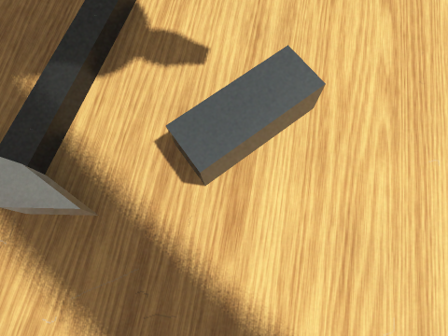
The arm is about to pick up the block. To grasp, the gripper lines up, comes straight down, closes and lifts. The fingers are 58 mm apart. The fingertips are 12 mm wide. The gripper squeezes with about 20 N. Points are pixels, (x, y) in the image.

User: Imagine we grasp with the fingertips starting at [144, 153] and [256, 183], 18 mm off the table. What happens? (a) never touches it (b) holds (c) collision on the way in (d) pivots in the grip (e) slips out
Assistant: e
